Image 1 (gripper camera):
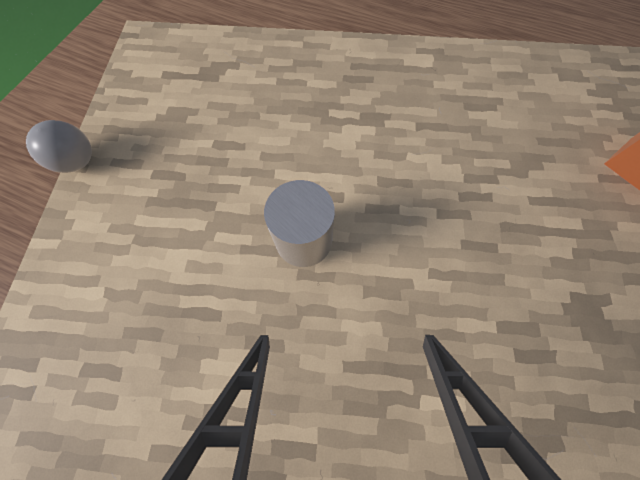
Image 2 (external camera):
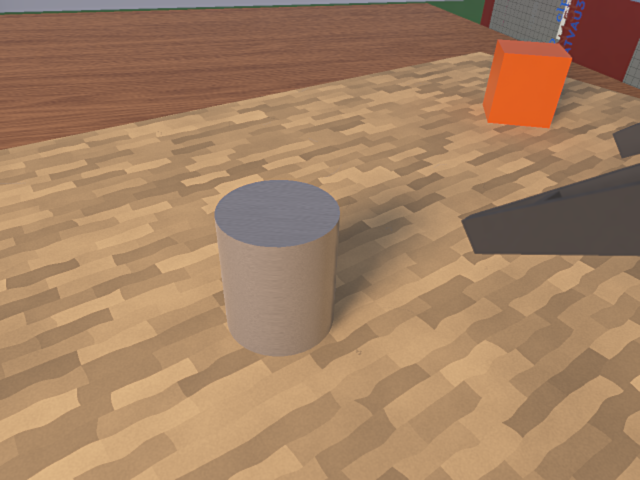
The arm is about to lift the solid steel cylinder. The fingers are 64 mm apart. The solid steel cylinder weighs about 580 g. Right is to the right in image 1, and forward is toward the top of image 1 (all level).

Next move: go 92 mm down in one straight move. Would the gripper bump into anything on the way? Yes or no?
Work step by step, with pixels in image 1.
Path of the gripper's tip: (346, 341) to (336, 347)
Height above the table: 88 mm to -4 mm
After 86 mm, a finger hits the table at (387, 350).
Answer: Yes
